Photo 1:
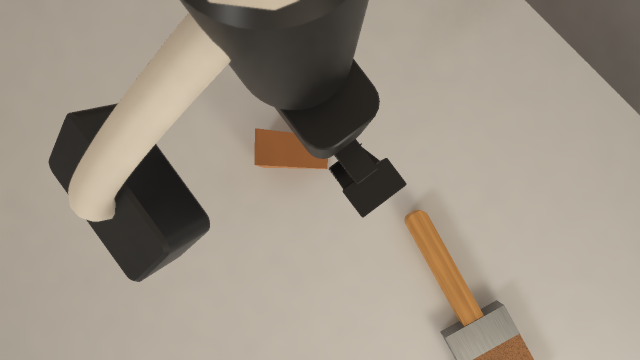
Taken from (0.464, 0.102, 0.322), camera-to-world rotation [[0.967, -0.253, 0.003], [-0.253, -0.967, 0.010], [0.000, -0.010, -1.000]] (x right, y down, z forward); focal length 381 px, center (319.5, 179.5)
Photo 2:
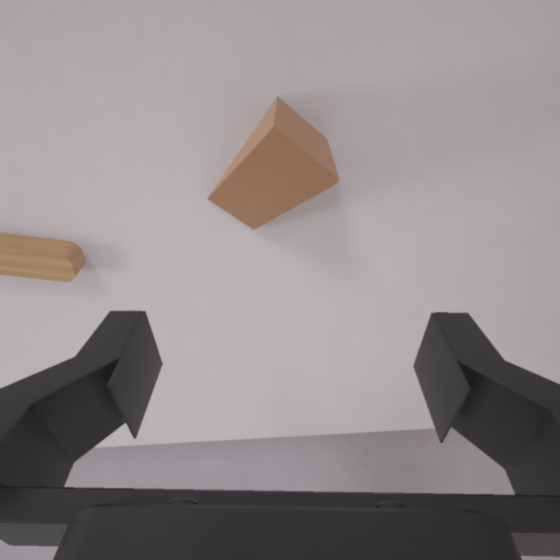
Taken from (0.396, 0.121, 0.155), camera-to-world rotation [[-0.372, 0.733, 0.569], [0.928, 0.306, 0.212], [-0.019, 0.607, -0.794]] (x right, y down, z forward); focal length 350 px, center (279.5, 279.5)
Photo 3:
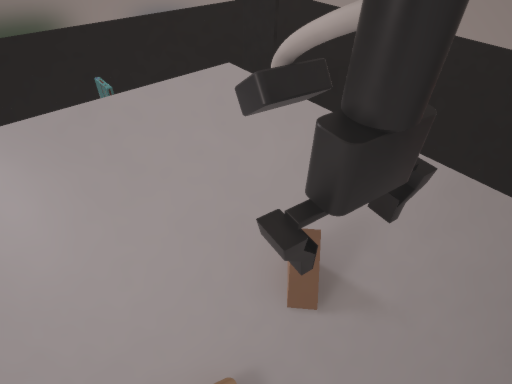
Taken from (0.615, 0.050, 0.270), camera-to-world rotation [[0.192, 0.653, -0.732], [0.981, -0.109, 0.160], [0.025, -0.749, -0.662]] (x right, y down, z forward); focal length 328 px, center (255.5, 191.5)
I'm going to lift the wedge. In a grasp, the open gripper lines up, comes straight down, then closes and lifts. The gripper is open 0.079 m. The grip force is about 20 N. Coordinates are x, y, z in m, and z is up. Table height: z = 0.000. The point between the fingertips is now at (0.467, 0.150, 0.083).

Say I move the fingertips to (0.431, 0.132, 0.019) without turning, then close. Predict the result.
It's held firmly, and lifts cleanly.
